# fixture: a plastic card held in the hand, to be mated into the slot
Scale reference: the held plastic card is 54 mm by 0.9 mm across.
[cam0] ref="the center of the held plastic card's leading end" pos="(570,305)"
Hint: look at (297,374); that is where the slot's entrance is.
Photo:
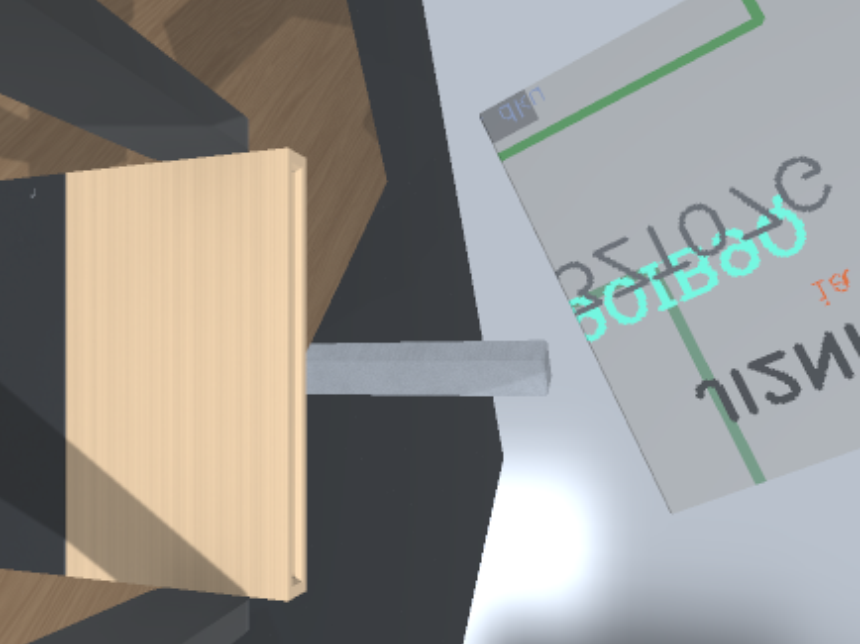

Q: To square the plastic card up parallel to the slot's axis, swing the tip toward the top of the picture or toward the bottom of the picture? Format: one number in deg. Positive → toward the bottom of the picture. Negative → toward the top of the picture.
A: -24.1
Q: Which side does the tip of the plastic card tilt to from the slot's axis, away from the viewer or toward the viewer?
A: toward
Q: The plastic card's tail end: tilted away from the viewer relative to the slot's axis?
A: yes
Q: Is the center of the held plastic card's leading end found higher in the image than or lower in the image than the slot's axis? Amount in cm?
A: higher, 0.8 cm
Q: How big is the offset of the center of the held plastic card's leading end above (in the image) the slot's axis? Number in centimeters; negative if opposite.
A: +0.8
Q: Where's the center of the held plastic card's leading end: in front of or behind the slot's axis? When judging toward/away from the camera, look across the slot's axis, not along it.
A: behind
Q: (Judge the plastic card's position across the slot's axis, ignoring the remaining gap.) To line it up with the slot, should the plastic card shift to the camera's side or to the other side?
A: the camera's side
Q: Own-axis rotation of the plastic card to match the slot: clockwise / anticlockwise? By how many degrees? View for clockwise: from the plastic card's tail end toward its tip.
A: anticlockwise, 1.0 degrees
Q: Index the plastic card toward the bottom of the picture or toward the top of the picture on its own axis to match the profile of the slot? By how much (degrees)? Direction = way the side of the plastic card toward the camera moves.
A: down, 1.0 degrees
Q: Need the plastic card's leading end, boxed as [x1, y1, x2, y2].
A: [482, 123, 665, 503]
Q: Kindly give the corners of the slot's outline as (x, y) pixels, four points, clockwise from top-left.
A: (294,170), (300,173), (300,575), (294,578)
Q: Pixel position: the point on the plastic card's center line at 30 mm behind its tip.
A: (835,186)
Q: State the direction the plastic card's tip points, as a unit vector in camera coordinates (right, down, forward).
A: [-0.83, 0.41, 0.38]
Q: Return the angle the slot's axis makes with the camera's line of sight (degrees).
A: 68.5 degrees
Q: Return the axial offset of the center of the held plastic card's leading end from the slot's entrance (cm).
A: 3.5 cm
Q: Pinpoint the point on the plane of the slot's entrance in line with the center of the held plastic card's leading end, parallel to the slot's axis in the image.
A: (304,313)
